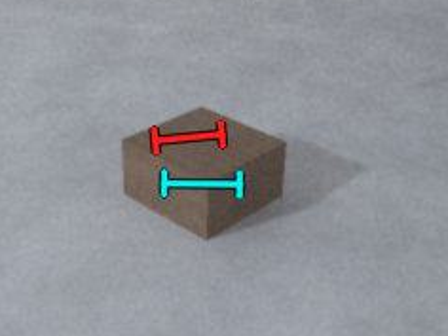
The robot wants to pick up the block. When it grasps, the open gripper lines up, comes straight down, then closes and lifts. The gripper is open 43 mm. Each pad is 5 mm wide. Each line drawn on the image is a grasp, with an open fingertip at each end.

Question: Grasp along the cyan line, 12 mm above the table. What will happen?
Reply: A finger hits the block on the way in.
